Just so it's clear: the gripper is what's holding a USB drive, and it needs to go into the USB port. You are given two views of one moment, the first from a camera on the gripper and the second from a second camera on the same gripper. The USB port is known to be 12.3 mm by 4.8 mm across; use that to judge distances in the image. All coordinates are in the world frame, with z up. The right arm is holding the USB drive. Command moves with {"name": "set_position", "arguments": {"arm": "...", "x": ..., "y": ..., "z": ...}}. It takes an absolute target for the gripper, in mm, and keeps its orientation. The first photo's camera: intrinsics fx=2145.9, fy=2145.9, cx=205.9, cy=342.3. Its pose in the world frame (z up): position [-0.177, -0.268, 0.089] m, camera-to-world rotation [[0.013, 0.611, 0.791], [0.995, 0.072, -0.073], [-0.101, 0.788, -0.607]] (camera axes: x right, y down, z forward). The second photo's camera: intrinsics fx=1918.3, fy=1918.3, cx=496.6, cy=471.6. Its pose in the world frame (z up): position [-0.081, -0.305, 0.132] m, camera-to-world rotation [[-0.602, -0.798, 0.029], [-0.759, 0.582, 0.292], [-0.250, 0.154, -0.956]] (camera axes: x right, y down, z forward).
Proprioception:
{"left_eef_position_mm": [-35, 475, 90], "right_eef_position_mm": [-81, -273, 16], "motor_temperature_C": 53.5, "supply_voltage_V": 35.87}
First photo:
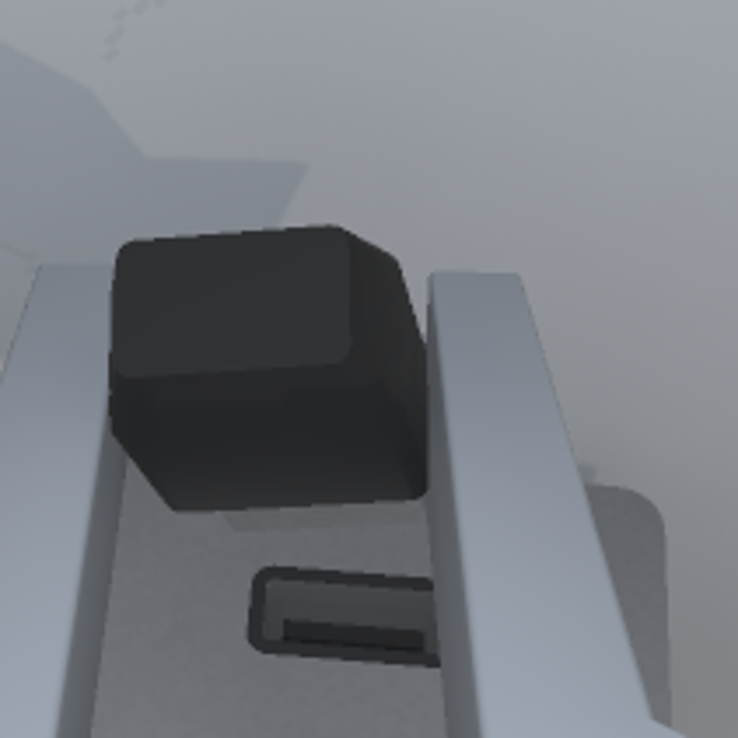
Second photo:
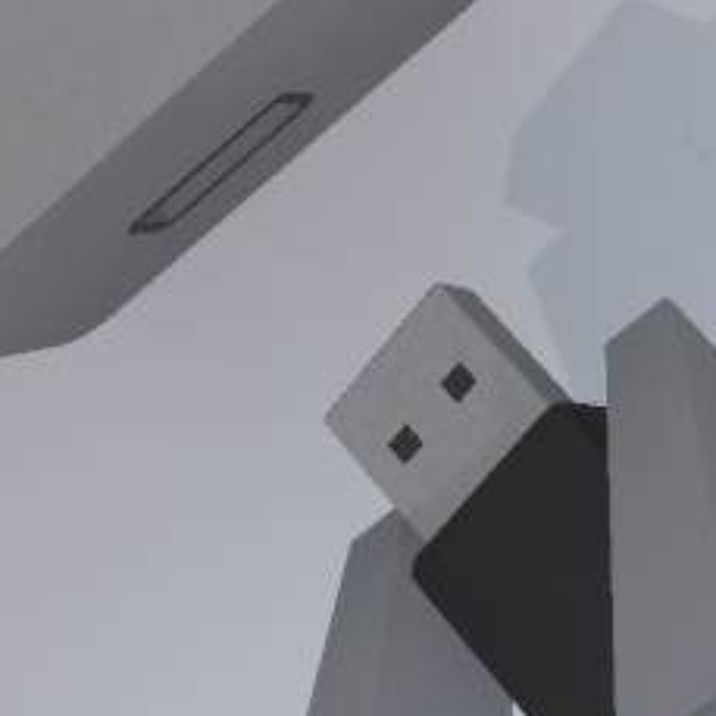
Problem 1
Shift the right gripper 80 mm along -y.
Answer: {"name": "set_position", "arguments": {"arm": "right", "x": -81, "y": -353, "z": 16}}
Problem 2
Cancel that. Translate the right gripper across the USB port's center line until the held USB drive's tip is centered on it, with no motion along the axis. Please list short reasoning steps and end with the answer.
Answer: Now at [-81, -273, 16]
Move by [0, 2, -2]
x: -81 + 0 = -81
y: -273 + 2 = -271
z: 16 - 2 = 14
Answer: {"name": "set_position", "arguments": {"arm": "right", "x": -81, "y": -271, "z": 14}}
